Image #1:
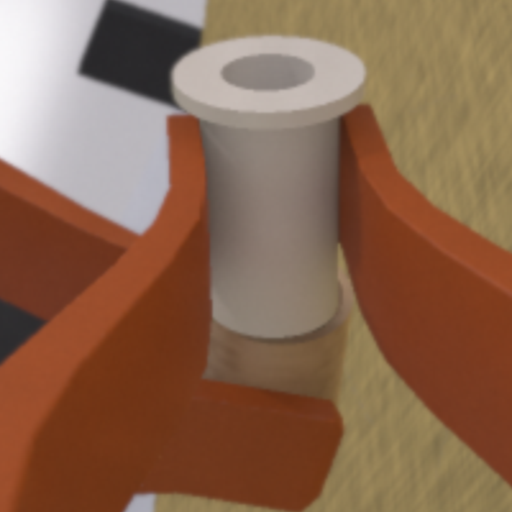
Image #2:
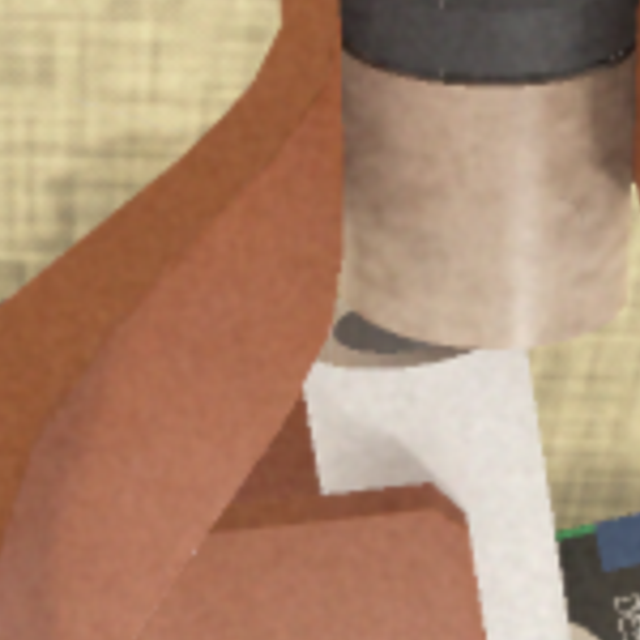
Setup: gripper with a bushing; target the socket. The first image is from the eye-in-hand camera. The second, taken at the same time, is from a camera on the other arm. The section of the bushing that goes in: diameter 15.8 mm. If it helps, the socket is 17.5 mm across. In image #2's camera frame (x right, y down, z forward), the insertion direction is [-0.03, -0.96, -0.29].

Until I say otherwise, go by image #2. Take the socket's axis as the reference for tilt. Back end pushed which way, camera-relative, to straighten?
Away from the camera.

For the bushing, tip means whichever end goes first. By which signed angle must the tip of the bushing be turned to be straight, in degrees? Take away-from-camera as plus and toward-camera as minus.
-4°

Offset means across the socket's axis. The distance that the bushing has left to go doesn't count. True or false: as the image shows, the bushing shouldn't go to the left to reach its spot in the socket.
True

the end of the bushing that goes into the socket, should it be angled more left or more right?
right

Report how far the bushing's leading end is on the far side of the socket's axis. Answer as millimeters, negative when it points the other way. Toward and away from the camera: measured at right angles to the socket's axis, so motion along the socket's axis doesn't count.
-1.0

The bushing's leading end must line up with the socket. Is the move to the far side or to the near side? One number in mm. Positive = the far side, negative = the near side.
1.0
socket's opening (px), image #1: (272, 288)
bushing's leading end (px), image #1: (271, 300)
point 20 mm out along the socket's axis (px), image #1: (285, 159)
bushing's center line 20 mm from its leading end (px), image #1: (269, 152)
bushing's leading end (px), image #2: (406, 322)
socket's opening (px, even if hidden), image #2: (482, 282)
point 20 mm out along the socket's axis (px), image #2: (478, 536)
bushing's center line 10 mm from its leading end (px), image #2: (428, 453)
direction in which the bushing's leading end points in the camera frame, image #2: [-0.17, -0.96, -0.21]
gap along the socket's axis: 2.7 mm
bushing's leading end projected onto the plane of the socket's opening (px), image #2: (407, 286)
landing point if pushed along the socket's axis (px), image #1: (270, 317)

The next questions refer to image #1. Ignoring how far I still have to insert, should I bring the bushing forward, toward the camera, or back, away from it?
I should bring it back.

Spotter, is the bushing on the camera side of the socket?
Yes

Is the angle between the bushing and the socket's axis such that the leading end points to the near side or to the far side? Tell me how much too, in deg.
8° to the near side
